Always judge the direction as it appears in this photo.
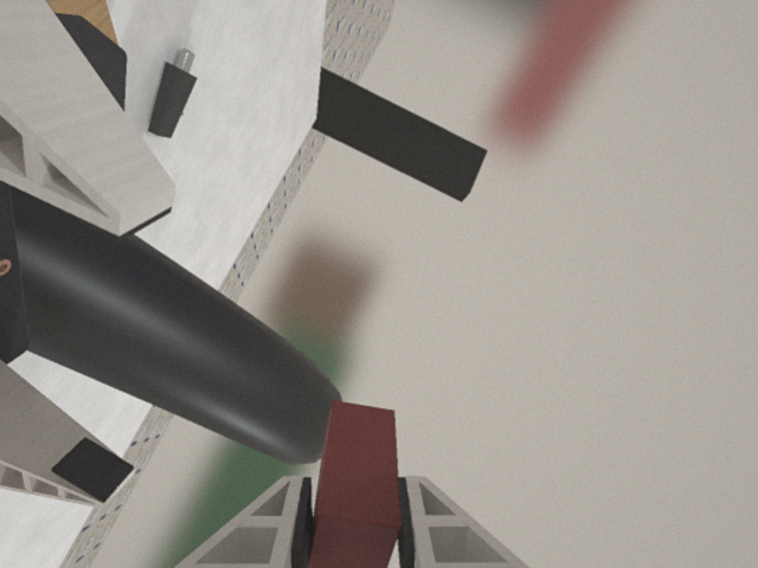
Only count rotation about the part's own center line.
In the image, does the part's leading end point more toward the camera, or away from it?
away

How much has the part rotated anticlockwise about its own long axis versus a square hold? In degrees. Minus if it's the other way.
-10
